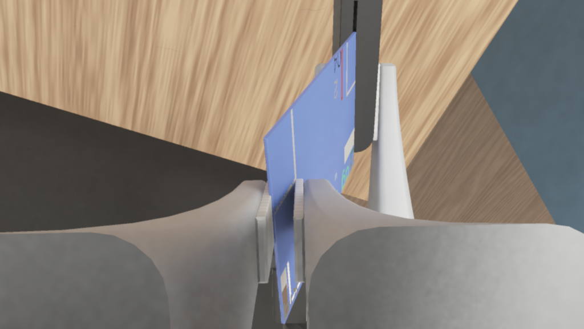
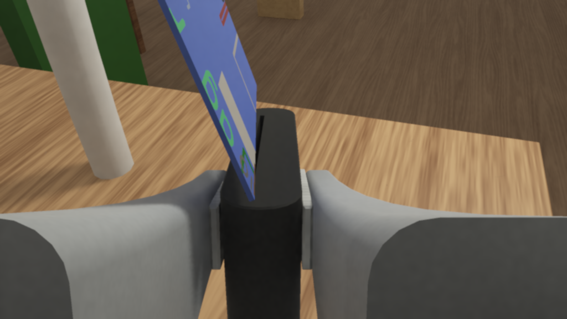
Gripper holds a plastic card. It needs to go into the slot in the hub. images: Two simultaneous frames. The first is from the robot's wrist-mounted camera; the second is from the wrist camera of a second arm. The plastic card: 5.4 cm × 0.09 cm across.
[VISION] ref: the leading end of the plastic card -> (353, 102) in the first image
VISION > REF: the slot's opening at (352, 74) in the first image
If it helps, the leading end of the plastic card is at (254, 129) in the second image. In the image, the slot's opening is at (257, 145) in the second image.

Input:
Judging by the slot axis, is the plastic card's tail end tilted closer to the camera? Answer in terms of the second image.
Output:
Yes
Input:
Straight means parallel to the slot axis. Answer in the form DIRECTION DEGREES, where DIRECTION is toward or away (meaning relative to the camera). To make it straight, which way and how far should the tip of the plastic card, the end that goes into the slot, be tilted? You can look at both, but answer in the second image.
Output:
toward 8
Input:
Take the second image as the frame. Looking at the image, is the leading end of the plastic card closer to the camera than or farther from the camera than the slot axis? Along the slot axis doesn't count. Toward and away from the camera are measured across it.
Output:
Closer
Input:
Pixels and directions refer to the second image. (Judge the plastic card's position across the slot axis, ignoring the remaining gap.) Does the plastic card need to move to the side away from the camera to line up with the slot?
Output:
Yes
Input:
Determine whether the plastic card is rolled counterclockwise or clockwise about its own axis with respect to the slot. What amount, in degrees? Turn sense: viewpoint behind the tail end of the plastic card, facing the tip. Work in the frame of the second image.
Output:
Counterclockwise, 1°
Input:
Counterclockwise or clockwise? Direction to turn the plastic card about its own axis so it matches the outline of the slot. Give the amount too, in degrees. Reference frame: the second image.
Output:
Clockwise, 1°
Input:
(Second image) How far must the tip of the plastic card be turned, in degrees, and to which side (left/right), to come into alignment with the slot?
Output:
19 degrees, left
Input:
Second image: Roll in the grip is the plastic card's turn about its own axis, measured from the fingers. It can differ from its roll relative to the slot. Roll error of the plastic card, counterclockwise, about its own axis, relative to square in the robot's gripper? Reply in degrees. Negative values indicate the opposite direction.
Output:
1
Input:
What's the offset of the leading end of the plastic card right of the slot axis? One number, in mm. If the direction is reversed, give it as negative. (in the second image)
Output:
-0.6
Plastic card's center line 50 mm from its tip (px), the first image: (318, 166)
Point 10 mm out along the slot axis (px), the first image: (355, 79)
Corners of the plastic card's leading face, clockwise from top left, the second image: (253, 88), (256, 87), (255, 195), (249, 197)
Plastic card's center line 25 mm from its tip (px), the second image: (208, 17)
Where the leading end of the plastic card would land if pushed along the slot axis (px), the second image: (255, 159)
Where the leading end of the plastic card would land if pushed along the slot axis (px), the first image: (351, 98)
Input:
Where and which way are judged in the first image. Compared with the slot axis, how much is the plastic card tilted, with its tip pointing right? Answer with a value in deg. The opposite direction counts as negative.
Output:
18
